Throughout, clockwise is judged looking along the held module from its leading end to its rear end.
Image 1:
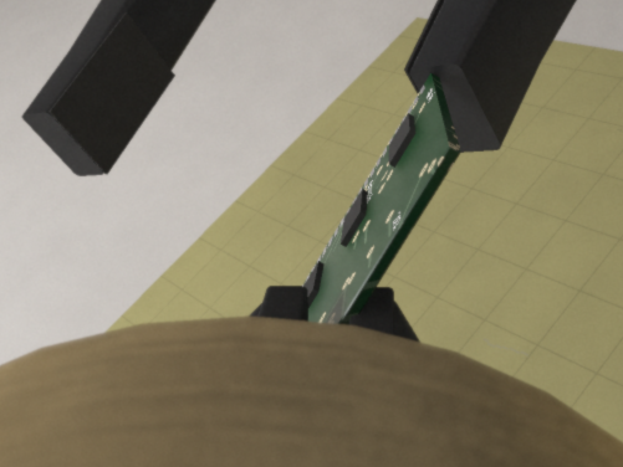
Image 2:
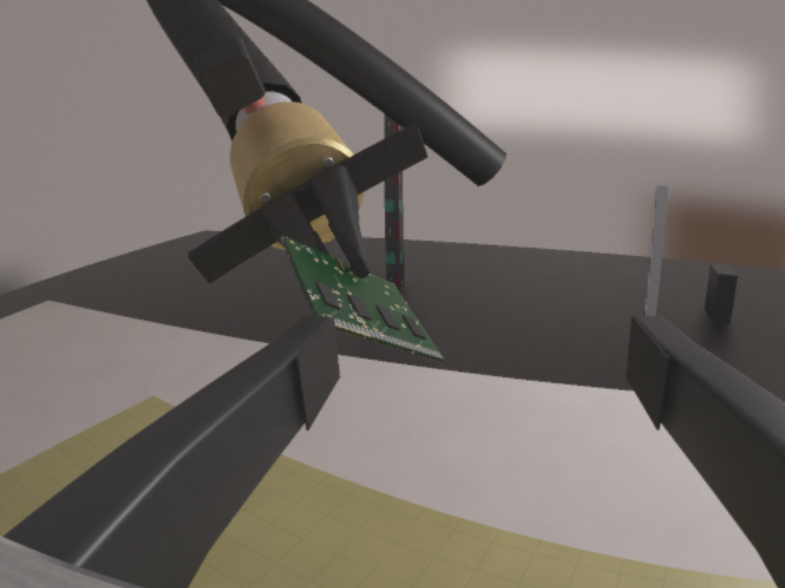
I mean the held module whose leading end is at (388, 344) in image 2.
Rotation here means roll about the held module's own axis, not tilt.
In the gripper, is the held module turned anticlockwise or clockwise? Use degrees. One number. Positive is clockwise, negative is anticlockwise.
-30

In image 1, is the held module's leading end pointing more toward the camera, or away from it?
away
